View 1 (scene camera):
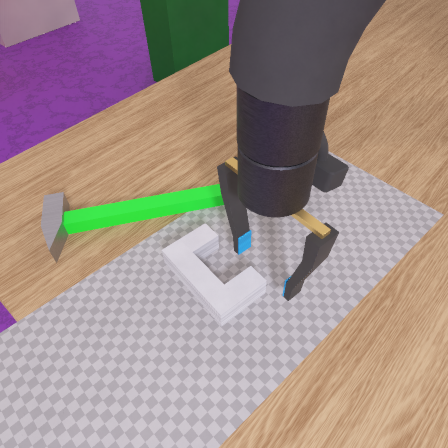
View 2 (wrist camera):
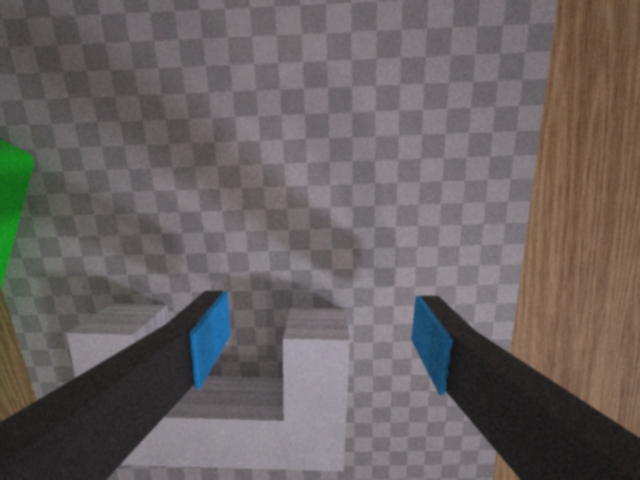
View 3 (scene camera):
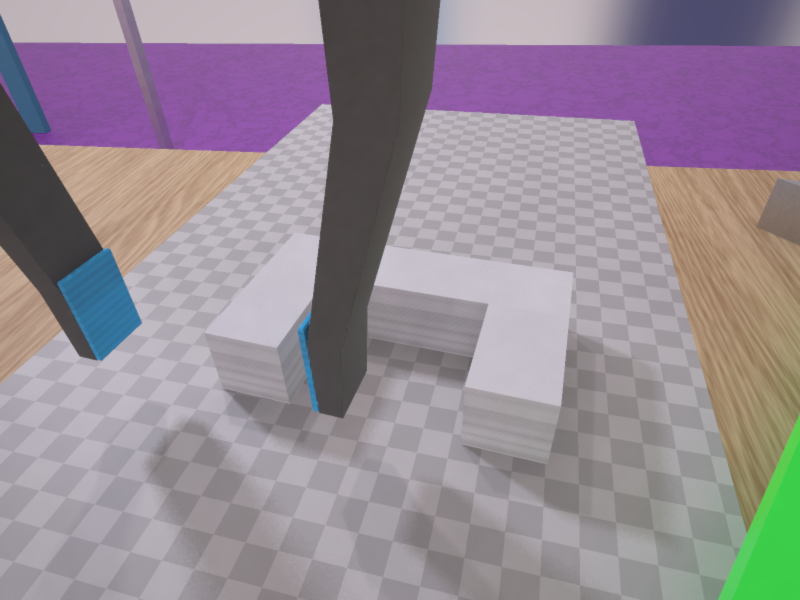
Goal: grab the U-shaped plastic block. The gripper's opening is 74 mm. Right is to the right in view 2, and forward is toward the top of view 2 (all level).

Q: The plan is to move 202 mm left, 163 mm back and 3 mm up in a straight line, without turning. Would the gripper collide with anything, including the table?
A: Yes
